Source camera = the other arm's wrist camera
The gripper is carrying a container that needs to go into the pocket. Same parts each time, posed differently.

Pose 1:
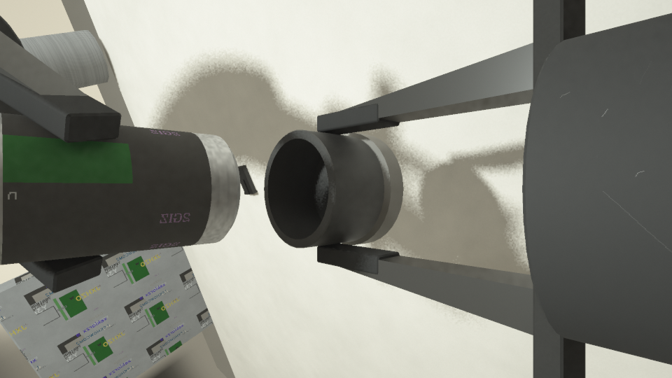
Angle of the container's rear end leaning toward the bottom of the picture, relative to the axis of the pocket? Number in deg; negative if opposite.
0
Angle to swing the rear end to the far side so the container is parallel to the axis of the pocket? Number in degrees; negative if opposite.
0
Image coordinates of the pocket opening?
[295, 188]

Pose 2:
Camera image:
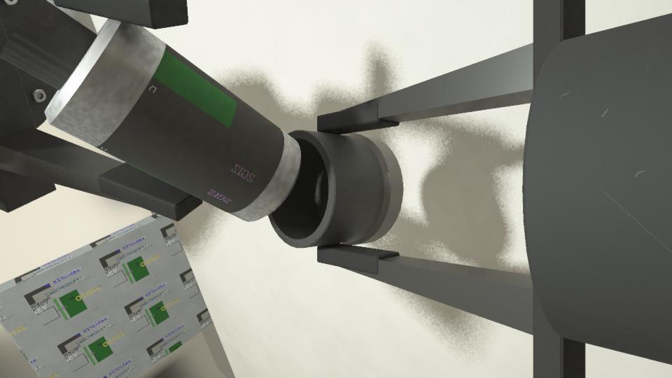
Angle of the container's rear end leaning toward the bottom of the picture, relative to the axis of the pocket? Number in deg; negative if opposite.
-27
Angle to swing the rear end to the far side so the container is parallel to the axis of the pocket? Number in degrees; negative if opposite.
1
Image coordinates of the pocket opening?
[295, 188]

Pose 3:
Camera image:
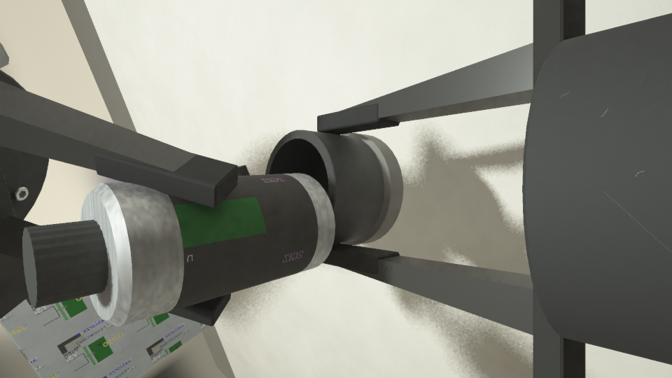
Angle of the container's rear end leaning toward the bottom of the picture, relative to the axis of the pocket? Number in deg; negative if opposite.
4
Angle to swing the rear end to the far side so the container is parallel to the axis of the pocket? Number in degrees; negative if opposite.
3
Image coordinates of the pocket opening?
[295, 188]

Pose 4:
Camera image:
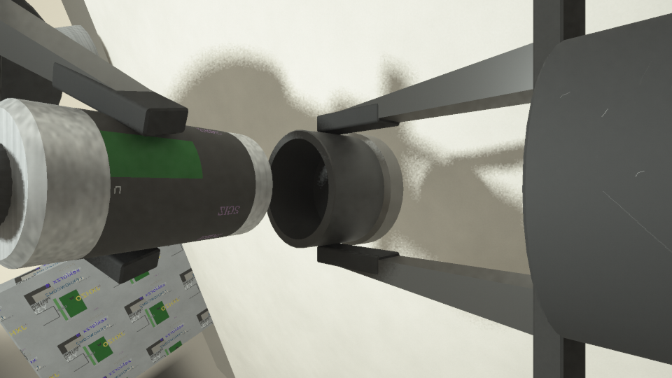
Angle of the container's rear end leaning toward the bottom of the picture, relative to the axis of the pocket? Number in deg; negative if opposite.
0
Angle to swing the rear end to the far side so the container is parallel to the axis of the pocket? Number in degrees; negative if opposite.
16
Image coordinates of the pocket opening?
[295, 188]

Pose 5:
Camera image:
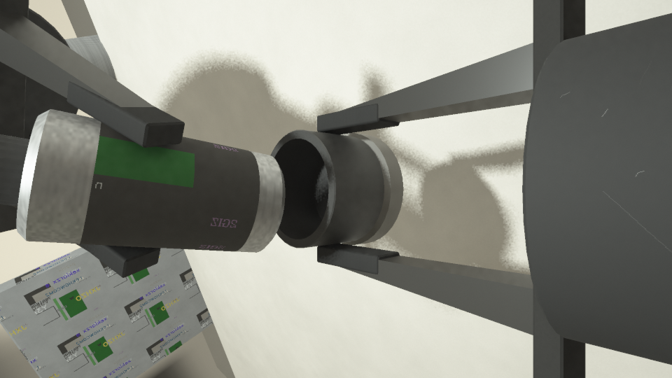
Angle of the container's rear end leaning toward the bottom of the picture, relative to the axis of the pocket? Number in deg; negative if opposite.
-8
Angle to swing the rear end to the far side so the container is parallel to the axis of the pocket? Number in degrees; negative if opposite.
-8
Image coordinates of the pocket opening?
[295, 188]

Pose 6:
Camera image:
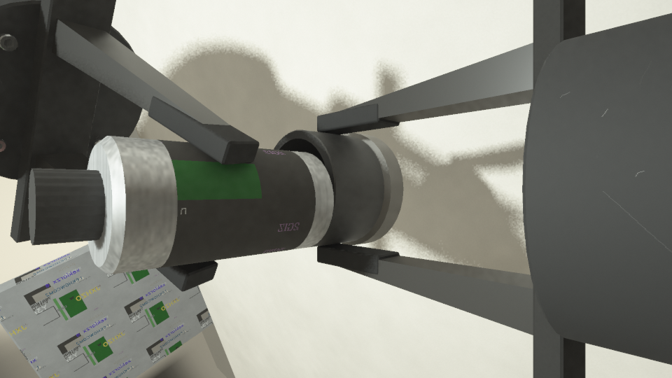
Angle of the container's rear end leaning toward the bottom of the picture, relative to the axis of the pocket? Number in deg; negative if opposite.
0
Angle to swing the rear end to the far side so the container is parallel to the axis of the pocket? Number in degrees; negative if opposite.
0
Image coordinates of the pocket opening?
[295, 188]

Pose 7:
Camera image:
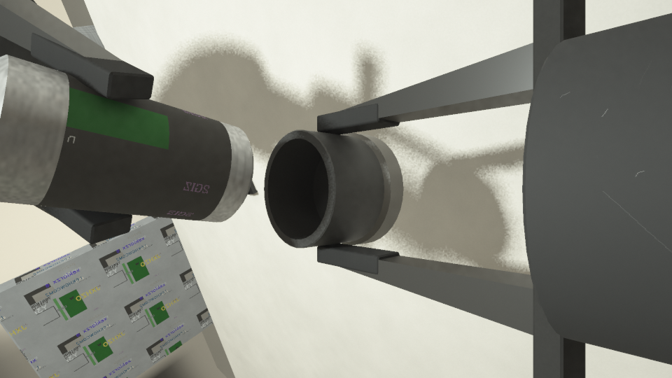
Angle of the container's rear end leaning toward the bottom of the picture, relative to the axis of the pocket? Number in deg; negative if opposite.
-9
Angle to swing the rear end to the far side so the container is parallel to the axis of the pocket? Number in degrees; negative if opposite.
5
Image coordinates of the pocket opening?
[295, 188]

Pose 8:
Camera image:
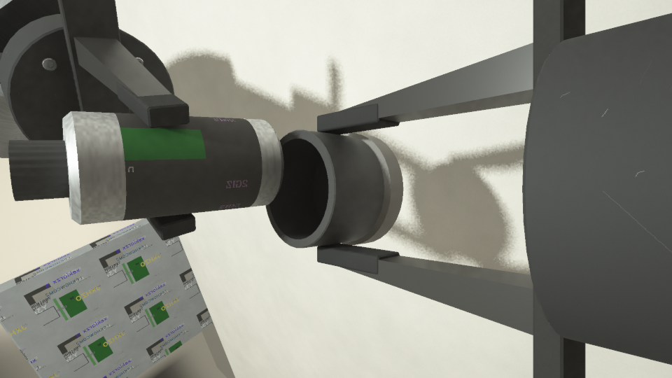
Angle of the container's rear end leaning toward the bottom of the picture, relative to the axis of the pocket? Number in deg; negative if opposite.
4
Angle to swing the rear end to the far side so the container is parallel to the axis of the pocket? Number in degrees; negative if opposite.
-6
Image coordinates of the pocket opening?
[295, 188]
